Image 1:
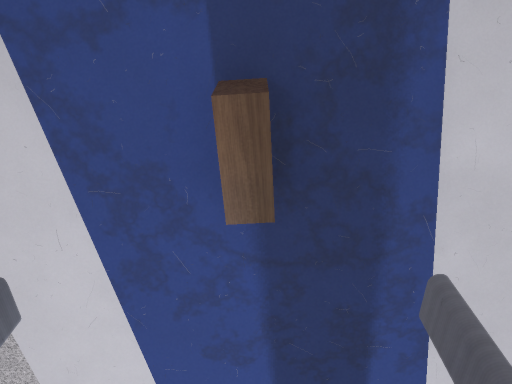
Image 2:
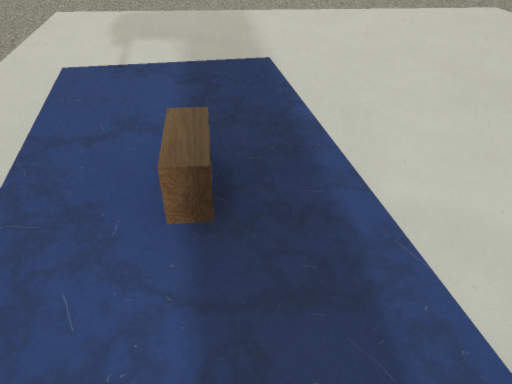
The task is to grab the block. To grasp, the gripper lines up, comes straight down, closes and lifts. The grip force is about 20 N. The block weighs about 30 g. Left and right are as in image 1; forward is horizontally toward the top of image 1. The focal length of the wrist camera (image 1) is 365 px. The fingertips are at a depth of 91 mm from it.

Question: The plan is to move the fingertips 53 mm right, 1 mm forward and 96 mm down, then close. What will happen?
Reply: A finger hits the block on the way in.
